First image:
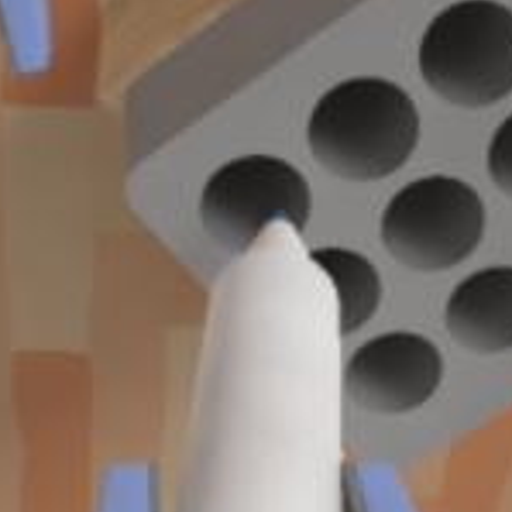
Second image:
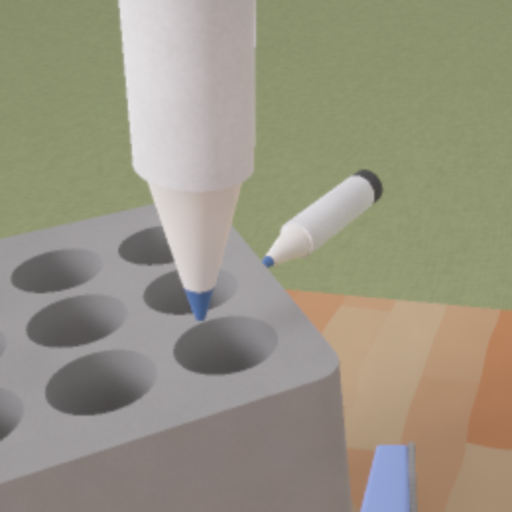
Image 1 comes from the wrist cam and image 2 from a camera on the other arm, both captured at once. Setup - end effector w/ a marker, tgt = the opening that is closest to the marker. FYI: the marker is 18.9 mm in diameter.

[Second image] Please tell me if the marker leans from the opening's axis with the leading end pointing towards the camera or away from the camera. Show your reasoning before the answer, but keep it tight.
If it were straight, the marker would be seen about 59° from end-on
It's seen about 55° from end-on
Its rear end leans 59 - 55 = 4° towards the camera, so its leading end points away from the camera
Answer: away

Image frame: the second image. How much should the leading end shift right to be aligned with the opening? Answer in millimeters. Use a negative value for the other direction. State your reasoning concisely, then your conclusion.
Leading end at x=200, y=318, opening at x=226, y=344
Gap along the axis ≈ 6.4 mm
Pushed straight in, it lands at x=206, y=346
Its miss has a component of 19.9 px left
Scale that way ≈ 5.42 px/mm
Offset = 19.9 / 5.42 = 3.7 mm
Answer: 3.7
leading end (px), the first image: x=279, y=215
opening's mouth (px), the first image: x=255, y=205
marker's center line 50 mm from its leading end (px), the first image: x=268, y=382
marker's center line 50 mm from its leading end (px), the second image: x=189, y=39
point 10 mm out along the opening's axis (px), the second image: x=217, y=298
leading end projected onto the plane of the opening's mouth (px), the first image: x=275, y=198

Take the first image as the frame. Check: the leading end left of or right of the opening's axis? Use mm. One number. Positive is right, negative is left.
3.7
